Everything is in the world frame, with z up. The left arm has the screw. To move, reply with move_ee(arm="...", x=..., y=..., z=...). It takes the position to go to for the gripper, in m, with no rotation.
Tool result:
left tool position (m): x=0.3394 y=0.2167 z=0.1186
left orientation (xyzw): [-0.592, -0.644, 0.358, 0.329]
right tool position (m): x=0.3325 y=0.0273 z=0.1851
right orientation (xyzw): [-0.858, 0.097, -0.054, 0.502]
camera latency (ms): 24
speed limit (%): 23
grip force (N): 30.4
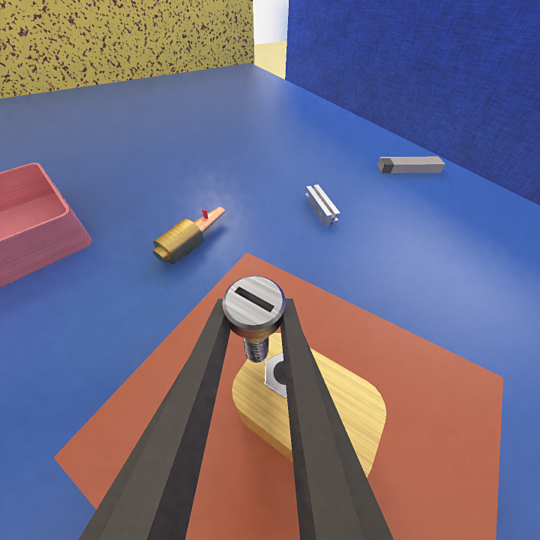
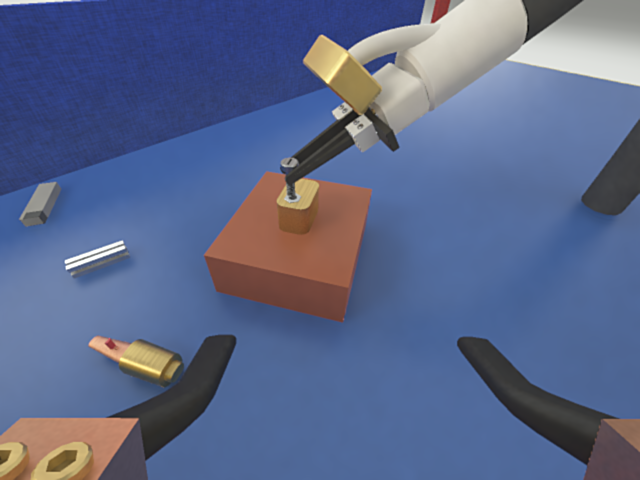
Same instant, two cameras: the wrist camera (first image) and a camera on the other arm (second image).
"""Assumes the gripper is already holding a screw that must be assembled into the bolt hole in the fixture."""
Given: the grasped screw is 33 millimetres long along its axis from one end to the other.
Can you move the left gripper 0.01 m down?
move_ee(arm="left", x=0.3394, y=0.2167, z=0.1086)
